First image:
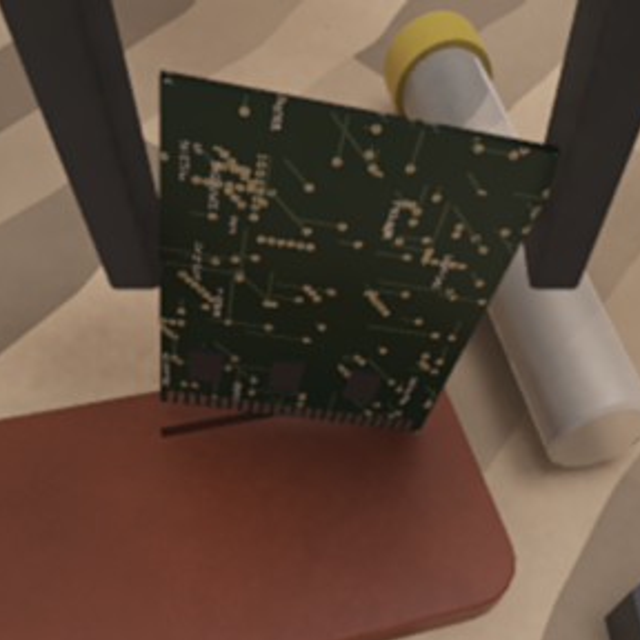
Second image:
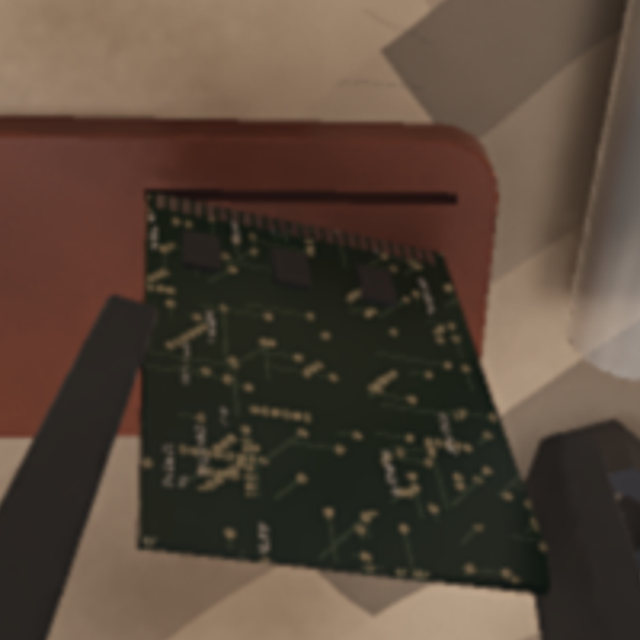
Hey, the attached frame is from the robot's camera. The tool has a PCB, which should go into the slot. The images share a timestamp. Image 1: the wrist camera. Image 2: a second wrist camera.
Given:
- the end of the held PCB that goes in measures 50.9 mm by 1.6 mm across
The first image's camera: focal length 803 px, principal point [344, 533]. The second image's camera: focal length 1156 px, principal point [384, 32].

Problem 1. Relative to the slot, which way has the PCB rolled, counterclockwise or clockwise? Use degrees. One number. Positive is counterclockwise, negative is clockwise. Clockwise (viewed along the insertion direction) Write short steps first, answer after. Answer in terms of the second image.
Across its leading end, its midline runs from [150, 196] to [437, 255]
Matched to the slot, that would run from [145, 233] to [447, 220]
So it's rolled about 17° clockwise
So: -17

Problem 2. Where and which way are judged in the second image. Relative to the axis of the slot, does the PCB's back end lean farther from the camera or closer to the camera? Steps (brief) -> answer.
If it were straight, the PCB would be seen about 31° from end-on
It's seen about 36° from end-on
Its back end leans 36 - 31 = 5° farther from the camera, so its leading end points closer to the camera
So: farther

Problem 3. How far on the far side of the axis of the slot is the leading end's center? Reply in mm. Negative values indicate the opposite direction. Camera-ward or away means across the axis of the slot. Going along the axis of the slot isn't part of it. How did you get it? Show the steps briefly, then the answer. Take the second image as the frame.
The second image: leading end at [299, 226], slot at [302, 197]
The first image: leading end at [293, 414], slot at [289, 408]
Let g be the gap along the axis, d the offset away from the second image's camera, and s the offset to the right in the second image
s ≈ -0.5 mm
In the second image it looks 4.8 mm out along the axis: 0.49 g + 0.87 d = 4.8
In the first image it looks -1.1 mm out along the axis: 0.59 g - 0.76 d + 0.26 s = -1.1
Solving: g = 3.2 mm, d = 3.7 mm
So: +3.7

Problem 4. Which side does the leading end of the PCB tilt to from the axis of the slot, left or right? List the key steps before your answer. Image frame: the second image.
Leading end at [299, 226]
50 mm back along its center line: [340, 458]
If it were straight, that would be at [300, 437]
The difference has a component of 39.6 px right
At about 8.02 px/mm, that's 39.6 / 8.02 = 4.9 mm
Its back end leans asin(4.9 / 50) = 6° that way, so its leading end points left
So: left
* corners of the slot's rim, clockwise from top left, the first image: [159, 428], [408, 381], [412, 390], [161, 438]
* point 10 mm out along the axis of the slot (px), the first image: [291, 376]
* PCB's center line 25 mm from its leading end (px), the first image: [315, 332]
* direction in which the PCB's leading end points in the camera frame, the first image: [-0.20, 0.42, 0.89]
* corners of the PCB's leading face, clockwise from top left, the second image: [152, 191], [439, 251], [436, 258], [149, 200]
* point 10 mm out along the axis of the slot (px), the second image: [303, 228]
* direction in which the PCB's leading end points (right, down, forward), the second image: [-0.17, -0.44, 0.88]
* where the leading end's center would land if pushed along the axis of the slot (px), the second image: [299, 216]
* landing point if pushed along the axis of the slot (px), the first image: [292, 423]

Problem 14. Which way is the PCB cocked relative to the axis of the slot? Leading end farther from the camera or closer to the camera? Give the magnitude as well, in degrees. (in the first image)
2° farther
